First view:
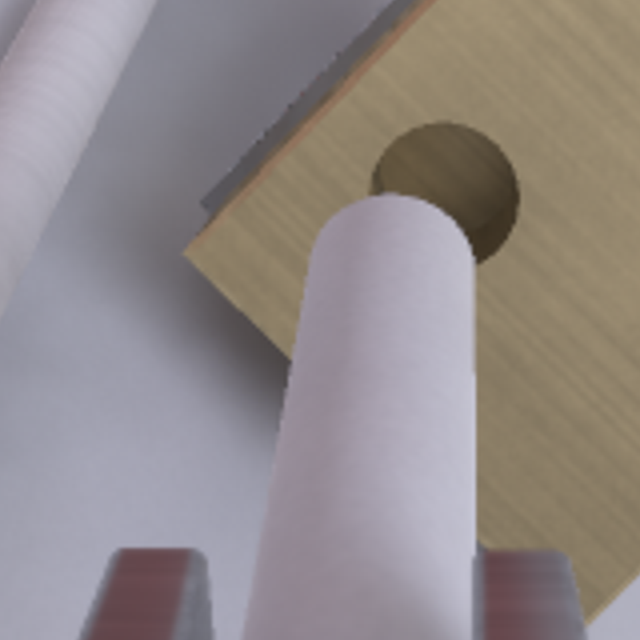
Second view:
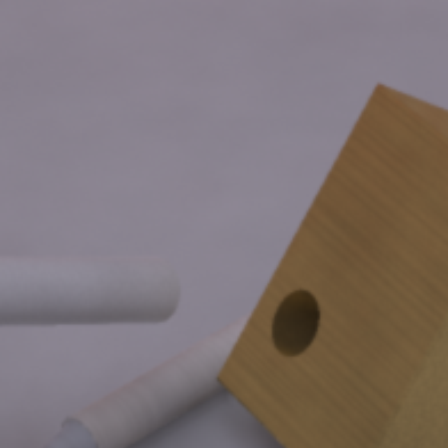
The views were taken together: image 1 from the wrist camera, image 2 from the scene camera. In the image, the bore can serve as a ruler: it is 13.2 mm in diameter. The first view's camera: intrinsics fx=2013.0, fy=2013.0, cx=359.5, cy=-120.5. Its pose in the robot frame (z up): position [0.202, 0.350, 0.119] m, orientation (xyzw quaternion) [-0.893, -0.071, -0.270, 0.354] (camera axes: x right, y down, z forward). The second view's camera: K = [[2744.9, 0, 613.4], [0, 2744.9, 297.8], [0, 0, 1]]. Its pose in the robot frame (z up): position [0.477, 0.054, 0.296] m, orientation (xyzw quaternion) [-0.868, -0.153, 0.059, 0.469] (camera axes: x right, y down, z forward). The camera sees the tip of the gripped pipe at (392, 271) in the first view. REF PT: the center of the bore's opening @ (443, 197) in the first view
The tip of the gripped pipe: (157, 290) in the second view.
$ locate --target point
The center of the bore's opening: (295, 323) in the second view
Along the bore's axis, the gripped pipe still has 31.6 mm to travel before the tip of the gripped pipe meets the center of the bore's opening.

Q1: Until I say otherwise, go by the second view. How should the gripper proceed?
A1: Tilt the gripped pipe's tail end 12° toward the top of the picture and 6° to the far side, pivoting on its tip. Shift the gripped pipe 1 mm toward the top of the picture and 3 mm to the near side. Then slide it straight in.
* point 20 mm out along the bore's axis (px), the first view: (438, 241)
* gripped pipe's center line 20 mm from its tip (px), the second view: (73, 291)
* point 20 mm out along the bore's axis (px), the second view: (216, 299)
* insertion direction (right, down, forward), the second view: [0.65, 0.22, 0.73]
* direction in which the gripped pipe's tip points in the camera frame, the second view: [0.61, -0.01, 0.79]
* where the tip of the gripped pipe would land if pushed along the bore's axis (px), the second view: (284, 327)
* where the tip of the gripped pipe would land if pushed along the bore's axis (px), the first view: (409, 197)
